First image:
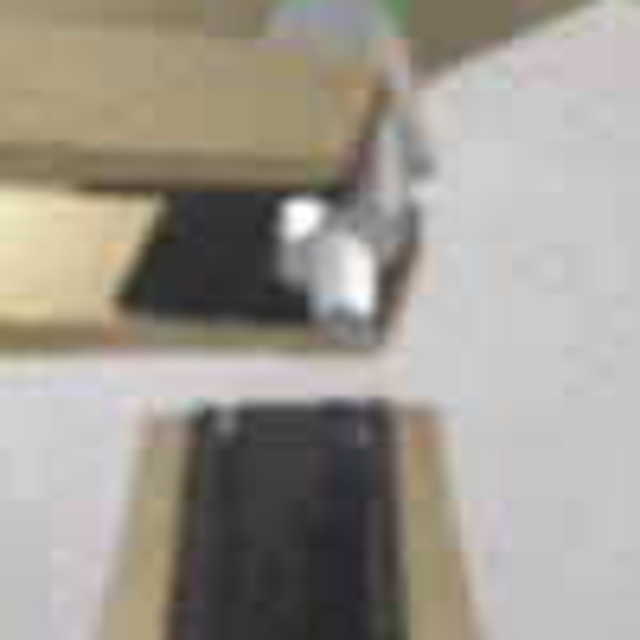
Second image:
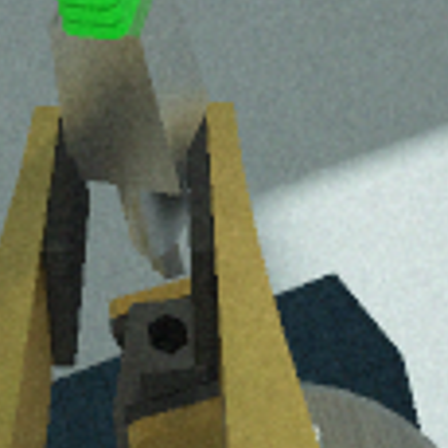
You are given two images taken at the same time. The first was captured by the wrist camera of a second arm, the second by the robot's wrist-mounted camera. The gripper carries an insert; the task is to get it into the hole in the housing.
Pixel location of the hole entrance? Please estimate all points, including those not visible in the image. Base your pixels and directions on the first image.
(295, 435)

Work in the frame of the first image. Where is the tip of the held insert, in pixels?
(343, 327)

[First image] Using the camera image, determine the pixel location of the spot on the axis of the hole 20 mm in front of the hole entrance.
(291, 234)

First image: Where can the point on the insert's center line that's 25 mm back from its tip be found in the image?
(341, 155)

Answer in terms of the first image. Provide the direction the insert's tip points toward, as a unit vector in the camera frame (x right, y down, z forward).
[-0.04, 0.44, -0.90]

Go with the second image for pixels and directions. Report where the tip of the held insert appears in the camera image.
(171, 263)

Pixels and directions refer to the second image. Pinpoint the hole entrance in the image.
(167, 334)

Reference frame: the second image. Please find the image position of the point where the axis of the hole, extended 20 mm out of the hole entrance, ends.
(185, 245)

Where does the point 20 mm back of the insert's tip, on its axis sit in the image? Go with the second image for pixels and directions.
(149, 169)

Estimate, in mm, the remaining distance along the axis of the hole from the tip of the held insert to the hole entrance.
10 mm

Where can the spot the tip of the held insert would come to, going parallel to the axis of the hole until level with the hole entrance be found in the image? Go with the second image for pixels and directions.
(163, 306)

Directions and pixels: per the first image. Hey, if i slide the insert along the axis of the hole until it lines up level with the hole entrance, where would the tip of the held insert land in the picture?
(347, 432)

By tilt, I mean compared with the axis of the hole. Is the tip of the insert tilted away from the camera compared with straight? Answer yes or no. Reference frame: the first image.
no

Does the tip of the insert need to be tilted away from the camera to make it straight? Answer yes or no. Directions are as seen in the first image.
yes

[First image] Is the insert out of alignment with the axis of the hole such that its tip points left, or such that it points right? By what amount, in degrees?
1° left

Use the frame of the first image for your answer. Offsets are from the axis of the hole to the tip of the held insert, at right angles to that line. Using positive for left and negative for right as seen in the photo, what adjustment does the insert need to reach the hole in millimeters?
+4 mm

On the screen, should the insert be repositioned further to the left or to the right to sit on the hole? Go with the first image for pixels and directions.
It should be repositioned further to the left.
